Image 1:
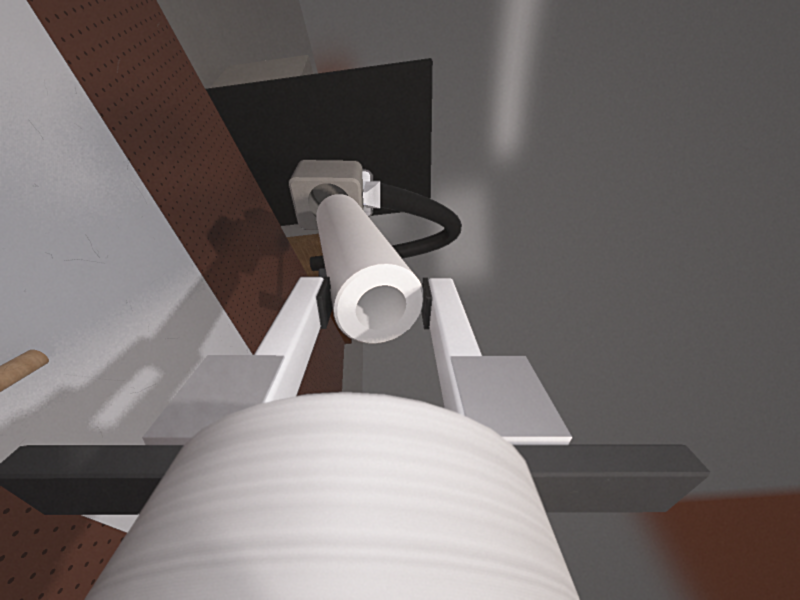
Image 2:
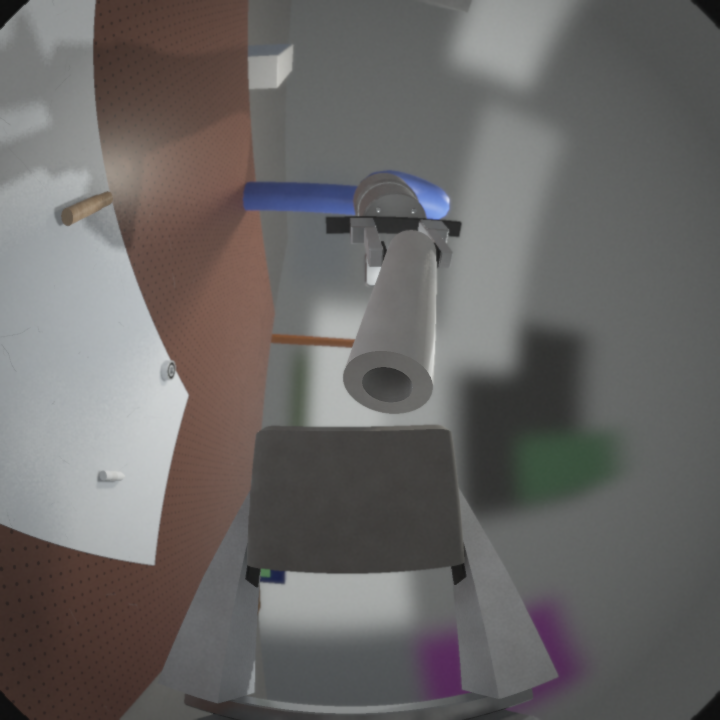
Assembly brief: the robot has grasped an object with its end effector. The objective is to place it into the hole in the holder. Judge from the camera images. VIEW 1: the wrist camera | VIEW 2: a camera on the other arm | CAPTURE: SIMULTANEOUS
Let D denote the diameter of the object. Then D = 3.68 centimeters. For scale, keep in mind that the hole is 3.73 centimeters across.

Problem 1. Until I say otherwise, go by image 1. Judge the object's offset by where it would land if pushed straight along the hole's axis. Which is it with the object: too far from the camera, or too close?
Too close to the camera, 5 mm.
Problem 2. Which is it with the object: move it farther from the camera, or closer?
Move it farther from the camera, 5 mm.
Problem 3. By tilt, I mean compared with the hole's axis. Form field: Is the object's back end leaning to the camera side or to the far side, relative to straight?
The back end leans 18° to the camera side.
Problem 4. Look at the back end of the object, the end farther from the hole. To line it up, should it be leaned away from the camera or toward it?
Away
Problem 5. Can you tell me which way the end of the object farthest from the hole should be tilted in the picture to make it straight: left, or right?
Left
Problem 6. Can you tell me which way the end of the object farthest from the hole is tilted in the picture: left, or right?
Right
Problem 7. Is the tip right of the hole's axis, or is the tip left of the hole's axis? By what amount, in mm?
right, 10 mm
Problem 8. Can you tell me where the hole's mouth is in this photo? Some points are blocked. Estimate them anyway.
(329, 204)
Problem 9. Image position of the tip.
(340, 218)
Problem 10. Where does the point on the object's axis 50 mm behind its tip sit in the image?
(349, 237)
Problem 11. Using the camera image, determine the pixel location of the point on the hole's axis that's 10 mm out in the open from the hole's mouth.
(328, 210)
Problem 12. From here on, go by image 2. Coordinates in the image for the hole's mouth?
(360, 449)
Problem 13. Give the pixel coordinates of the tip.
(387, 385)
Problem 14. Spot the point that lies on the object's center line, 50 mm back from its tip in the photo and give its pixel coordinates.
(400, 315)
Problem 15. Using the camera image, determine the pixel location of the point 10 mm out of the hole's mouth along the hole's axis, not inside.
(359, 423)
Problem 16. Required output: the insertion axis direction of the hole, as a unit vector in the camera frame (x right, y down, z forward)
[0.02, 0.85, -0.53]
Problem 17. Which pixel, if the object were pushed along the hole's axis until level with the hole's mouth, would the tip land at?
(391, 449)
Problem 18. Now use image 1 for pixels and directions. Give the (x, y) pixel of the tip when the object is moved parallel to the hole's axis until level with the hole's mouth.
(342, 202)
